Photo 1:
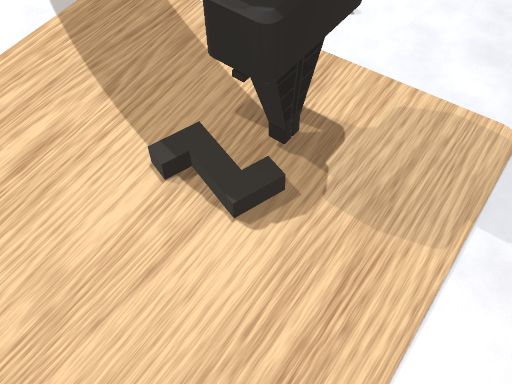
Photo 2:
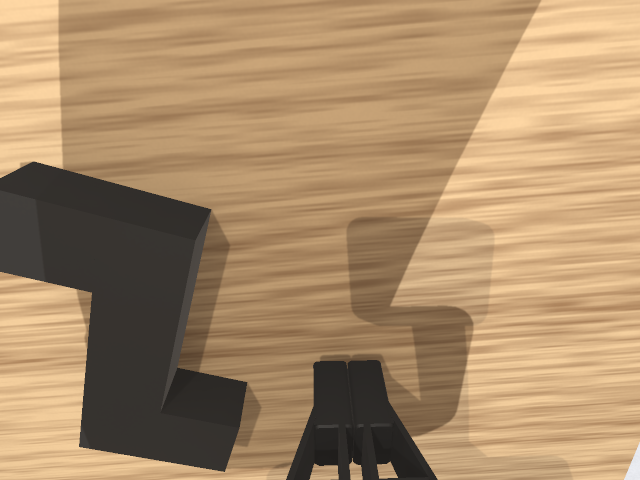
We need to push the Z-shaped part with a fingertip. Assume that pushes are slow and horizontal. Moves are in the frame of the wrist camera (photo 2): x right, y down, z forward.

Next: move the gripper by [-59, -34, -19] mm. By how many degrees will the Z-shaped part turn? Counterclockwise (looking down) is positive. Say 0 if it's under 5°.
28
